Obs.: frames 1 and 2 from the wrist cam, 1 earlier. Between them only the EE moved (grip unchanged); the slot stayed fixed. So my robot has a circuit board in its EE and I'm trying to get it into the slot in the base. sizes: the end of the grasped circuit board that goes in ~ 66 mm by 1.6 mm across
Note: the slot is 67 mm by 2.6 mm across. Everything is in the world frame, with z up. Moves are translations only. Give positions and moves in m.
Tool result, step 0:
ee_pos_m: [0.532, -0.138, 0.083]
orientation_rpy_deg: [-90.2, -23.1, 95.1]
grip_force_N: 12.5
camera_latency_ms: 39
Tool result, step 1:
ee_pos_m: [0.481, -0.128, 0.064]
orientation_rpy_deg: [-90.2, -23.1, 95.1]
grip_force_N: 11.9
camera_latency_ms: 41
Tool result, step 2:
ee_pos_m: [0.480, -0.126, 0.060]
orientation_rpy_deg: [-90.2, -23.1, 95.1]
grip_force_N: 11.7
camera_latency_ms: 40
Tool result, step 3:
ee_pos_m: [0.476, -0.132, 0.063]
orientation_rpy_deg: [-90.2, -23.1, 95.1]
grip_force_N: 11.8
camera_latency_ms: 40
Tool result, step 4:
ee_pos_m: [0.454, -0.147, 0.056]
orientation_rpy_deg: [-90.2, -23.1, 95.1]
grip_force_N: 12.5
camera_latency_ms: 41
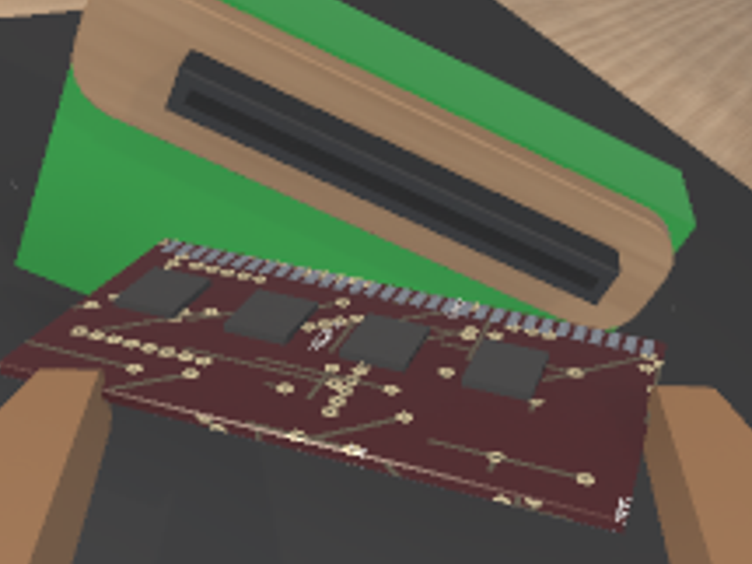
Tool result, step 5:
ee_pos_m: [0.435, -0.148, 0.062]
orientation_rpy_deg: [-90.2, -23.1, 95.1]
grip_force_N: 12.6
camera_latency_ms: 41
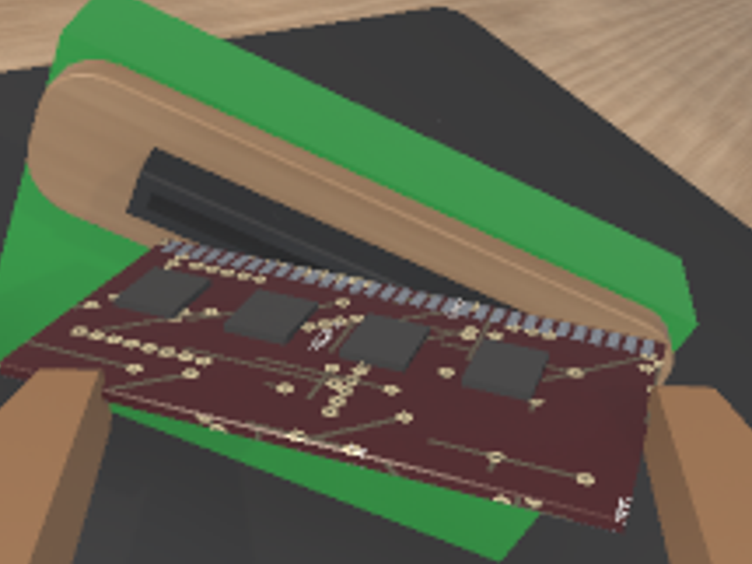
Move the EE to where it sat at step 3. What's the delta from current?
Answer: [0.041, 0.016, 0.001]
